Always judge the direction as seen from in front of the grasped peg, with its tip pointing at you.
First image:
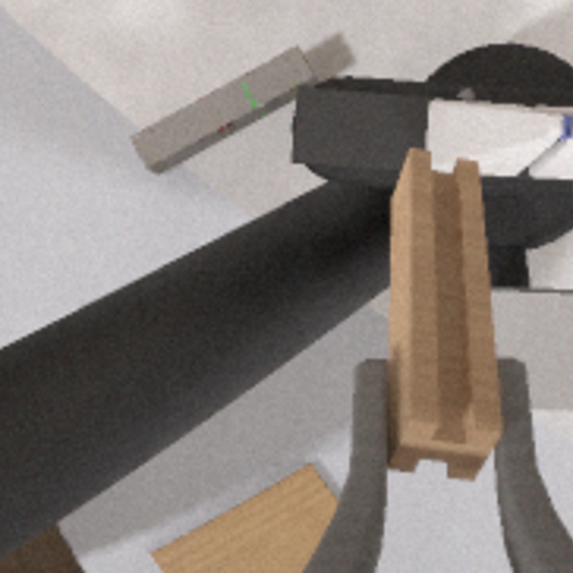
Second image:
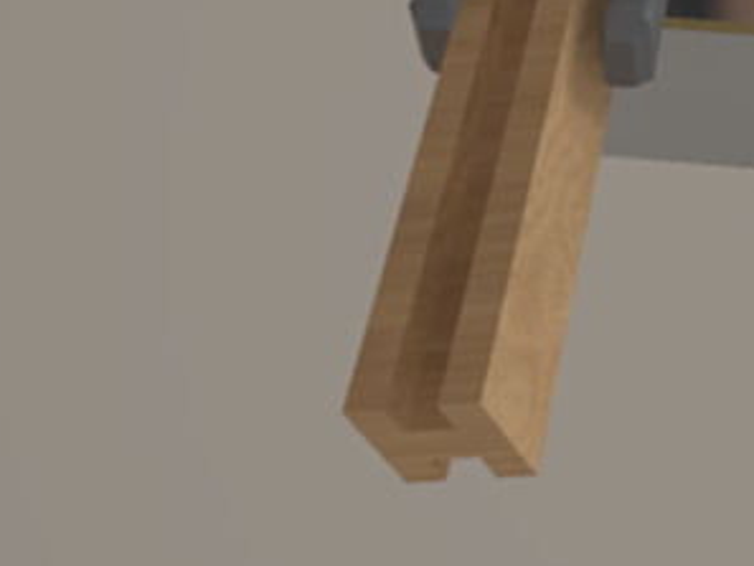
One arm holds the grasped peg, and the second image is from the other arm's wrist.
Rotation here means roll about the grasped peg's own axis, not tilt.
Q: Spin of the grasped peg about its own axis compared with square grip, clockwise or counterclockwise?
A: Counterclockwise
